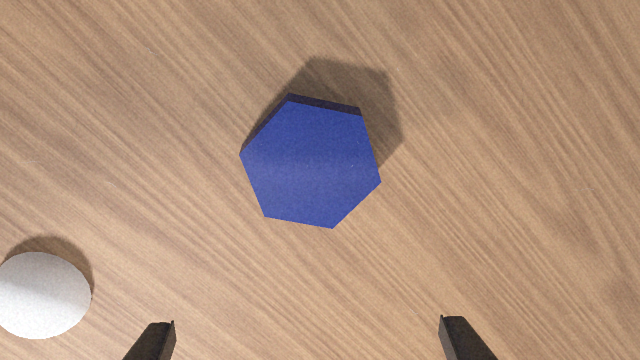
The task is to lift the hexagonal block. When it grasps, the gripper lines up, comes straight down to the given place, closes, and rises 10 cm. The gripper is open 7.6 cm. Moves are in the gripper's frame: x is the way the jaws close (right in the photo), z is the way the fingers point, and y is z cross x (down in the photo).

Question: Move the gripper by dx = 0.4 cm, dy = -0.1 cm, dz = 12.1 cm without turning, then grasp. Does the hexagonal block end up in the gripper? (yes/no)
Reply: yes
